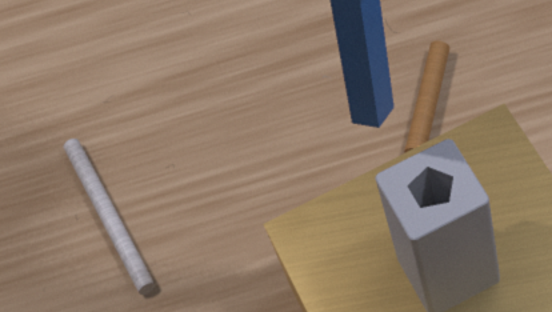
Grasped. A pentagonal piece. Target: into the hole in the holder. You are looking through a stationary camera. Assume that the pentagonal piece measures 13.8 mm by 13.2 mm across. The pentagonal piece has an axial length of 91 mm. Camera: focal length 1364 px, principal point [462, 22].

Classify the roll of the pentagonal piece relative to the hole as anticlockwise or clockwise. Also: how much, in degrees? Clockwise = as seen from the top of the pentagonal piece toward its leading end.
clockwise, 23°
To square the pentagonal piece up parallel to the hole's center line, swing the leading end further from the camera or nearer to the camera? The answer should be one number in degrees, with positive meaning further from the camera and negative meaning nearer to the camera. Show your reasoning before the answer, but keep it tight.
If it were straight, the pentagonal piece would be seen about 34° from end-on
It's seen about 34° from end-on
Its top leans 34 - 34 = 0°
Answer: 0
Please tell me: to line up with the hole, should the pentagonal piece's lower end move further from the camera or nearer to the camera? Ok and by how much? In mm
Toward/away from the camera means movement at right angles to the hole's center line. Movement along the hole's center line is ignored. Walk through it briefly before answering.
Leading end at [370, 111], hole at [431, 187]
Gap along the axis ≈ 8.2 mm
Pushed straight in, it lands at [374, 125]
Its miss has a component of 73.9 px further from the camera
Scale that way ≈ 2.81 px/mm
Offset = 73.9 / 2.81 = 26.3 mm
Answer: nearer, 26.3 mm
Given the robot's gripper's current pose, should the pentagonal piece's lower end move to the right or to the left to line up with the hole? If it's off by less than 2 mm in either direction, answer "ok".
right
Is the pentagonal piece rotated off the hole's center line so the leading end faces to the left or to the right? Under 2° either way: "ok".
left
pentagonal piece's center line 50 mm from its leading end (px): [354, 10]
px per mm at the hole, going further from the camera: 2.9
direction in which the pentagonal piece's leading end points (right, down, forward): [0.03, 0.61, 0.79]
